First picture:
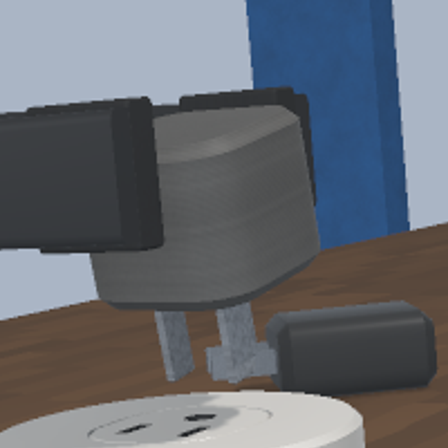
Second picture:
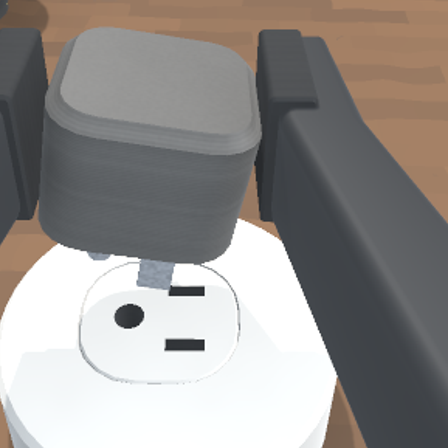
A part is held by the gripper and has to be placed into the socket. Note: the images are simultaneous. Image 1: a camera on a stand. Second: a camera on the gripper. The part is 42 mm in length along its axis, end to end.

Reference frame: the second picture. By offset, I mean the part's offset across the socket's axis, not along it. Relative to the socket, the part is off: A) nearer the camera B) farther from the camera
B

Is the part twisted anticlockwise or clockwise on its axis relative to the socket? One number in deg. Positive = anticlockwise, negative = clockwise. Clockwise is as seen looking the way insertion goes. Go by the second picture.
+0.3

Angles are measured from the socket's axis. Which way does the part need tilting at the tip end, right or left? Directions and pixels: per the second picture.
Right

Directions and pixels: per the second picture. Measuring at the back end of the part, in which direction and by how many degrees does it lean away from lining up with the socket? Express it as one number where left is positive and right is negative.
-9.8°
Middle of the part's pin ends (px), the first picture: [227, 367]
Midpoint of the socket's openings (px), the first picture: [180, 424]
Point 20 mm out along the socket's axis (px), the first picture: [170, 309]
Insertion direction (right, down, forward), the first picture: [0.09, 0.99, 0.10]
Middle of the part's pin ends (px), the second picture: [128, 257]
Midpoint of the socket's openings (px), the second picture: [159, 316]
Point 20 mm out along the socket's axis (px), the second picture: [156, 243]
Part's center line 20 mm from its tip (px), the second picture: [142, 180]
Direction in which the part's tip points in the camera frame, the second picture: [-0.17, 0.82, 0.54]
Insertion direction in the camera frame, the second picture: [0.00, 0.83, 0.56]
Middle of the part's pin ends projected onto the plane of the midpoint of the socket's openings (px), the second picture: [131, 288]
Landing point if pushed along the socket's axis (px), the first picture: [232, 418]

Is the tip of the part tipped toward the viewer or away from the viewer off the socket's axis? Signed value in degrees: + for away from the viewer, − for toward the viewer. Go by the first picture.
+8.3
